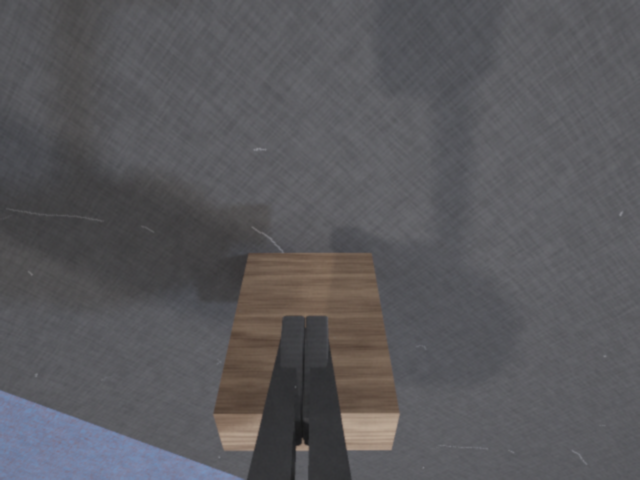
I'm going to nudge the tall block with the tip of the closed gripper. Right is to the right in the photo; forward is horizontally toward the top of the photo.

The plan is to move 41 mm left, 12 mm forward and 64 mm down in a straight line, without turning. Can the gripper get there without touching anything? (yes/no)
yes
